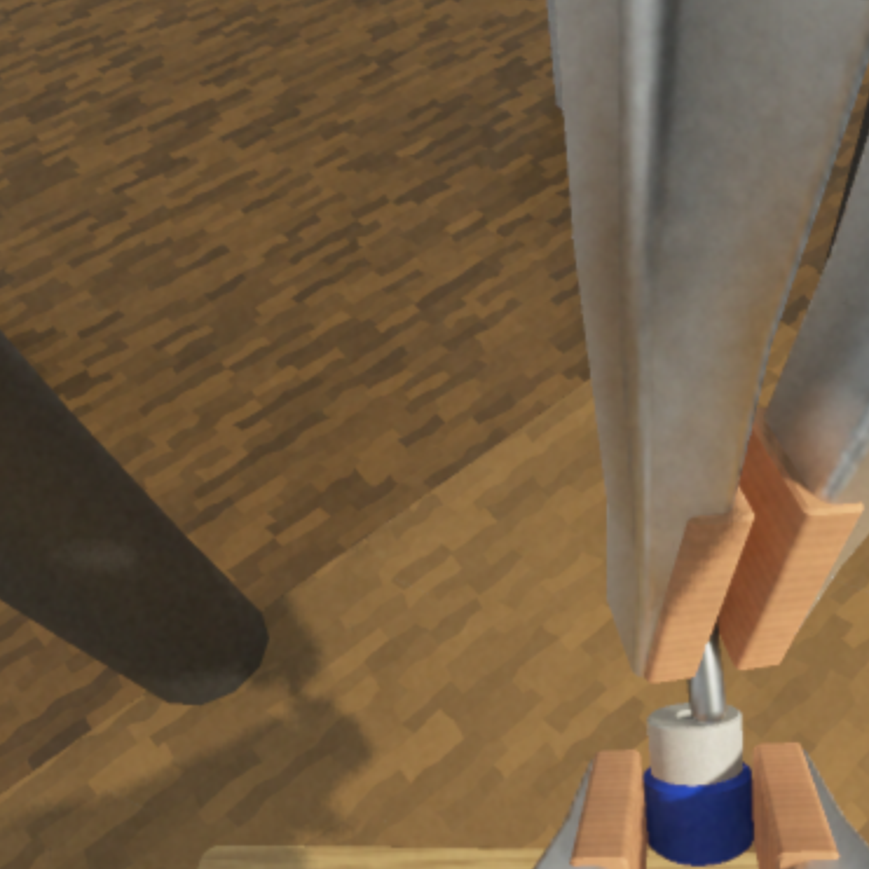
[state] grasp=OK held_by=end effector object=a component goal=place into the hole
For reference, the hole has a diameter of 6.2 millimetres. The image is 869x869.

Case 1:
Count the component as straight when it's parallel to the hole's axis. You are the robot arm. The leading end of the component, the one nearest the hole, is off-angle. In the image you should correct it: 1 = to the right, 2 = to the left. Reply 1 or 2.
2
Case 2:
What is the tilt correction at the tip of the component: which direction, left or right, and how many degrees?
Left, 4°
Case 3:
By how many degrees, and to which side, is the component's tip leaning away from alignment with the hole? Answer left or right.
4 degrees, right
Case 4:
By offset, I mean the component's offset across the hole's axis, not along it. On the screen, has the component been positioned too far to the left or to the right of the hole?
It has been positioned too far to the right.
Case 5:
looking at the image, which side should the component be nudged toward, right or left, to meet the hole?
left
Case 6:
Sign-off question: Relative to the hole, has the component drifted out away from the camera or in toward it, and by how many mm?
In toward the camera, 7 mm
